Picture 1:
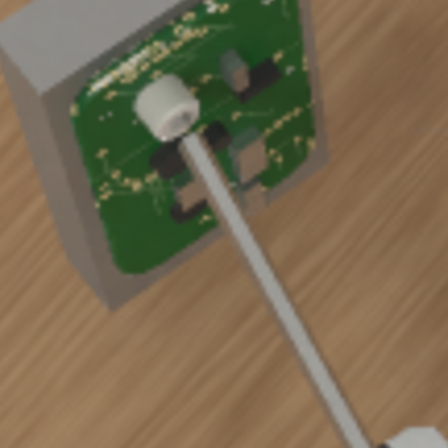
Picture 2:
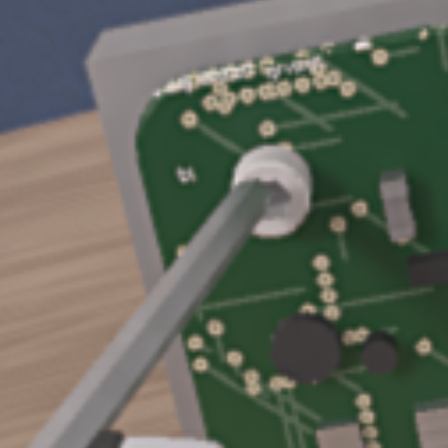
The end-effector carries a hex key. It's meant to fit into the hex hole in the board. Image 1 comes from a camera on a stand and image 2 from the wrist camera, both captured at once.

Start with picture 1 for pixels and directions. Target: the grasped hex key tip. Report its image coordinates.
(189, 139)

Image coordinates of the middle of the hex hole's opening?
(179, 122)

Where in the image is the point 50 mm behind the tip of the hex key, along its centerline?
(344, 421)

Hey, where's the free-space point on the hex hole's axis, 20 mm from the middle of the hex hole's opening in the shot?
(260, 220)

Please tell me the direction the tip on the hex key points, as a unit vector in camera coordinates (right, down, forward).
[-0.46, -0.81, 0.37]

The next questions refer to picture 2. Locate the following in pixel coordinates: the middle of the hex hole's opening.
(269, 200)

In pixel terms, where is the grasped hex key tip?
(253, 195)

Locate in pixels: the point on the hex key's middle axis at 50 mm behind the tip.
(98, 400)

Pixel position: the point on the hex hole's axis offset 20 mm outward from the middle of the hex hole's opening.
(257, 269)

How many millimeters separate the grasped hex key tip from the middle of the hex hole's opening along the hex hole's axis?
4.2 mm

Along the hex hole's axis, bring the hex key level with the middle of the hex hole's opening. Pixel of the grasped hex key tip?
(256, 182)

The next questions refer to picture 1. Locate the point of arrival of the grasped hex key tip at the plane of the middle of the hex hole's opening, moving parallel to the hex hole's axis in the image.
(172, 119)

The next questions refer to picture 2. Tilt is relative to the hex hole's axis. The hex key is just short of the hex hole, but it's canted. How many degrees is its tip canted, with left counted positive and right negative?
-10°

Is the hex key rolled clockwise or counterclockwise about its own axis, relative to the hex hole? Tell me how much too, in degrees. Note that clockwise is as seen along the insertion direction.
Counterclockwise, 3°

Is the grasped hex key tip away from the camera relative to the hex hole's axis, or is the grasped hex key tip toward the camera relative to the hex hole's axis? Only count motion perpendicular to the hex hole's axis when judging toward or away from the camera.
Toward

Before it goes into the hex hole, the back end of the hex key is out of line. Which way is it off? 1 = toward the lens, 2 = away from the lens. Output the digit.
2

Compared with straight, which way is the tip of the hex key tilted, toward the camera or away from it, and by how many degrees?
Toward the camera, 2°

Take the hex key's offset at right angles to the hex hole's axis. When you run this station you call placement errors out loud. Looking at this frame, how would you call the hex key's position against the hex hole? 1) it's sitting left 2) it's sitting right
1

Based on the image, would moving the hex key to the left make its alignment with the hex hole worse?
Yes

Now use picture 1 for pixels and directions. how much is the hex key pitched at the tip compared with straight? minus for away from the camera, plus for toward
-4°

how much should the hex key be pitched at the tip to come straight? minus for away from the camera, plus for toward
+4°
